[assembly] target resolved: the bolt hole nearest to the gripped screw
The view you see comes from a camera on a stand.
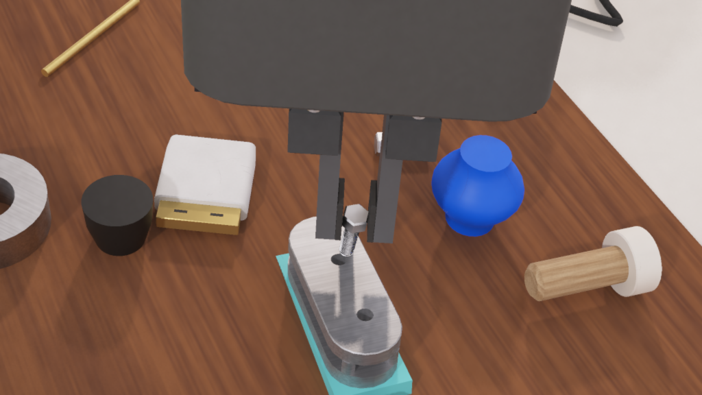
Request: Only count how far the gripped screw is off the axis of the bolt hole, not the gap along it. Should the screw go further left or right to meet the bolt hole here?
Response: left
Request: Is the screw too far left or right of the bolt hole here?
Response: right
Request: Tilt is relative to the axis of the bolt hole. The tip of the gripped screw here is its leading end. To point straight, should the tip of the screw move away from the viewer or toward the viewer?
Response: toward
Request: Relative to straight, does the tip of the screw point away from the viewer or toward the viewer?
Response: away
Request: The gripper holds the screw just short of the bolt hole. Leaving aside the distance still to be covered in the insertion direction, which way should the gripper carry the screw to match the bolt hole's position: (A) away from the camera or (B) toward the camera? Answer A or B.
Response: B
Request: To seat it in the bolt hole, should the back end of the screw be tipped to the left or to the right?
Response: left
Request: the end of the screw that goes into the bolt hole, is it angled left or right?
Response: left
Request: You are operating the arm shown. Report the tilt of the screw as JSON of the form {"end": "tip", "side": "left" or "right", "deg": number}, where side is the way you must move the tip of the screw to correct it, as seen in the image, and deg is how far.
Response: {"end": "tip", "side": "right", "deg": 6}
